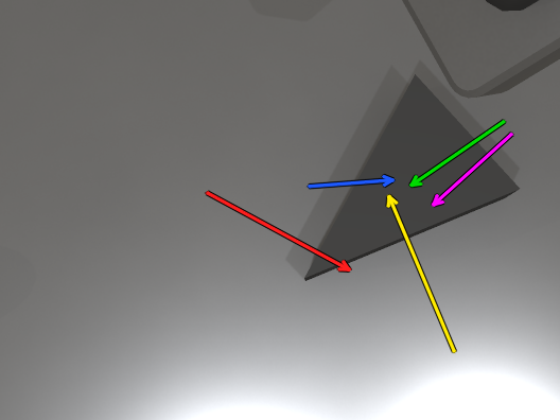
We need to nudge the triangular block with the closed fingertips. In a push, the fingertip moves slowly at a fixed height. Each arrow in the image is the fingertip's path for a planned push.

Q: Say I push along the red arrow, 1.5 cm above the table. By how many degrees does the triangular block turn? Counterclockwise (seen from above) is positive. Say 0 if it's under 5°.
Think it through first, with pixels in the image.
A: The push goes from (207, 193) to (348, 269).
In the image, it goes mostly right.
The center of mass is at (409, 185).
The push's line passes below the center of mass.
Pushing right, below the center of mass, turns it counterclockwise.
Answer: 28
